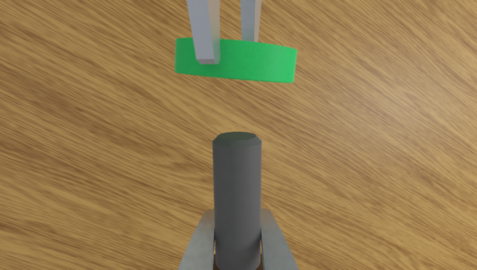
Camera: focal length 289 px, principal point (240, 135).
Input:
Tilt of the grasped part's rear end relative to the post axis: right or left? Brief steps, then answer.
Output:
Leading end at (234, 77)
10 mm back along its center line: (236, 46)
If it were straight, that would be at (234, 46)
The difference has a component of 2.8 px right
At about 3.04 px/mm, that's 2.8 / 3.04 = 0.9 mm
Its rear end leans asin(0.9 / 10) = 5° that way, so its leading end points left
Final answer: right
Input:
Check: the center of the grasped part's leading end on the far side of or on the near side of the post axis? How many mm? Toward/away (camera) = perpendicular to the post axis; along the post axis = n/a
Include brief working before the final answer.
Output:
Leading end at (234, 77), post at (237, 135)
Gap along the axis ≈ 20.6 mm
Pushed straight on, it lands at (234, 136)
Its miss has a component of 1.2 px to the near side
Scale that way ≈ 0.64 px/mm
Offset = 1.2 / 0.64 = 1.9 mm
Final answer: 1.9 mm to the near side
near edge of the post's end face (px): (237, 140)
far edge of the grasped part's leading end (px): (234, 76)
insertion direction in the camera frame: [0.00, 0.97, 0.22]
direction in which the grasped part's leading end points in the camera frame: [-0.09, 0.97, 0.22]
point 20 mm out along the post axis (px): (236, 79)
